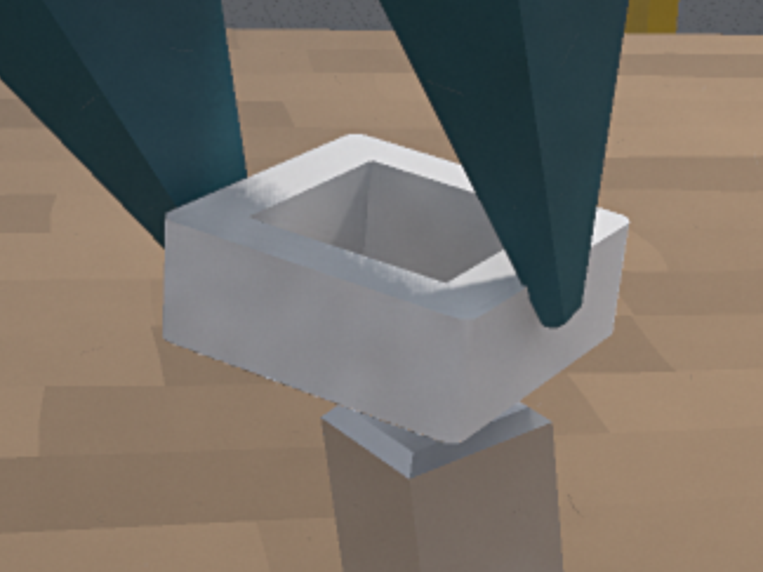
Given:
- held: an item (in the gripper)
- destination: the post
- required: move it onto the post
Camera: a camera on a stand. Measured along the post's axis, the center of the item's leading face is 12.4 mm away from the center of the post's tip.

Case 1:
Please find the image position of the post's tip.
[433, 405]
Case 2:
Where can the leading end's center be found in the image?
[395, 335]
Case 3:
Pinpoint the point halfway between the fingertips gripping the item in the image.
[398, 315]
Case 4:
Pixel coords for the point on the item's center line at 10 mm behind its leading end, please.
[402, 256]
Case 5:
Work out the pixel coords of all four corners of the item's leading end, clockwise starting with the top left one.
[154, 338], [346, 241], [617, 332], [455, 449]
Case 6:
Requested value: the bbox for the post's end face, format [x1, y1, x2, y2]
[340, 361, 528, 452]
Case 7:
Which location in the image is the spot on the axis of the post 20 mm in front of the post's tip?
[417, 254]
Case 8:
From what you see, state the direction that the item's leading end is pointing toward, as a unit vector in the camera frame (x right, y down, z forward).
[-0.13, 0.86, 0.50]
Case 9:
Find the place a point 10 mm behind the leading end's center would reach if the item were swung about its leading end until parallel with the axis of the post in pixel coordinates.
[386, 256]
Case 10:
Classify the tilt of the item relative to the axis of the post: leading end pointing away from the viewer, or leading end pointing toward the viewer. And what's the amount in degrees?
0°
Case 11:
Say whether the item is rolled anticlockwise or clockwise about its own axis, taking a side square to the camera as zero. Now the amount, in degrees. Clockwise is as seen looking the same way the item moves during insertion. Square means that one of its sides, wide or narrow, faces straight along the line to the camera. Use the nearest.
30° clockwise
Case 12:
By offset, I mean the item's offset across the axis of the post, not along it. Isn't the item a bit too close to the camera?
Yes
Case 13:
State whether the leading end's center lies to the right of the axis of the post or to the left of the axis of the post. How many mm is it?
3.6 mm left
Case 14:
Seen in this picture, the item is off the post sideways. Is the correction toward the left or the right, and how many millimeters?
Toward the right, 3.6 mm
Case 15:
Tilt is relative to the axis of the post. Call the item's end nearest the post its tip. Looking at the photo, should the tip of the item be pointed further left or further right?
It should be pointed further right.
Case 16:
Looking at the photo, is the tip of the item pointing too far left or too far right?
It's pointing too far left.
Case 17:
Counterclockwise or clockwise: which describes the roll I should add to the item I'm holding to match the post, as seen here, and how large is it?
Clockwise, 26°.
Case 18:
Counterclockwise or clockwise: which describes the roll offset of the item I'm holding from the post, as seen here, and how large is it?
Counterclockwise, 26°.
